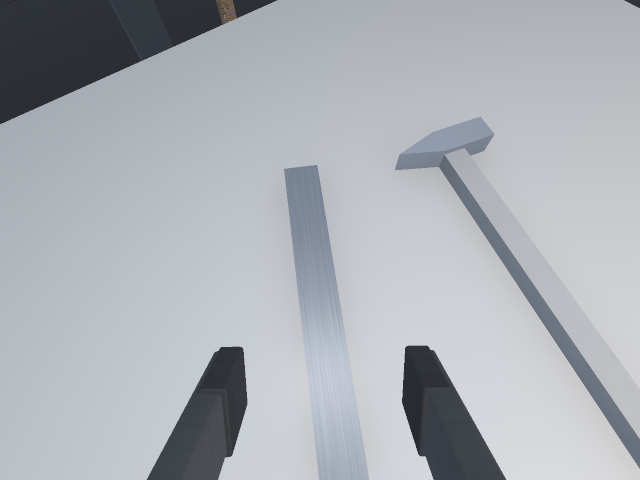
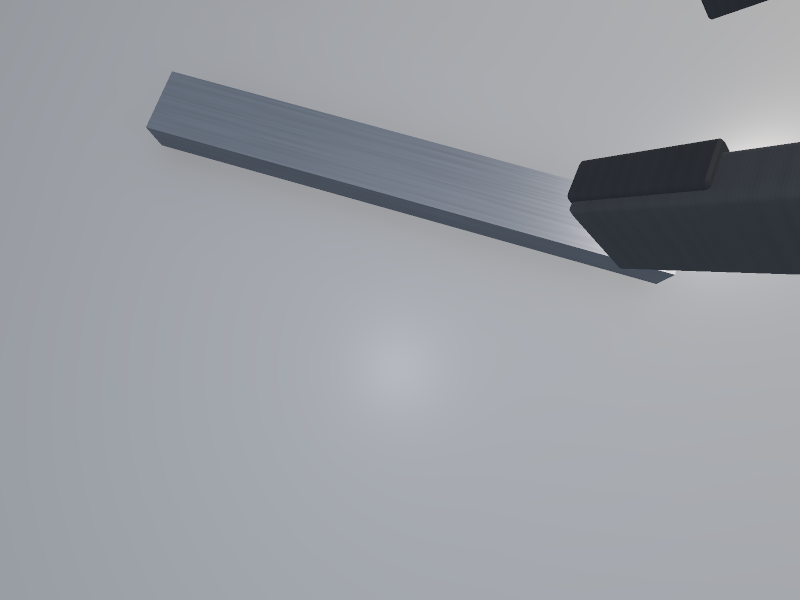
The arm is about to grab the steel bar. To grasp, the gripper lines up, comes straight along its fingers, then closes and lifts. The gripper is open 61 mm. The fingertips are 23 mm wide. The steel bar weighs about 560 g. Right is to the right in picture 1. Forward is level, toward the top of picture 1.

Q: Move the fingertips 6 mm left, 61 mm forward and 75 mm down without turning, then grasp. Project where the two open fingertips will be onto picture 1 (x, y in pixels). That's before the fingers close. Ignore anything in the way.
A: (268, 285) and (361, 284)

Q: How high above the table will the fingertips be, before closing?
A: 14 mm

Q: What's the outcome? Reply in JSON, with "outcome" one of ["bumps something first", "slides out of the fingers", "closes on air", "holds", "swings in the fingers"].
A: {"outcome": "holds"}

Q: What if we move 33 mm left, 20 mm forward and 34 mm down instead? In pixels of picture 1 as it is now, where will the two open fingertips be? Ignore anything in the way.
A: (197, 337) and (318, 337)

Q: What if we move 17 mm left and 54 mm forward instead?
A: (218, 248) and (352, 247)

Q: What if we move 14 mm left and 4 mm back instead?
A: (209, 388) and (368, 387)

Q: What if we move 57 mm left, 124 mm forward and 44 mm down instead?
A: (191, 179) and (283, 178)

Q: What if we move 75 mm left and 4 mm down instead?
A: (61, 377) and (212, 376)

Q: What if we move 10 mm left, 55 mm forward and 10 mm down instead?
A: (240, 256) and (367, 255)

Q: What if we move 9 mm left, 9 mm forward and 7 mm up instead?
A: (220, 350) and (380, 349)
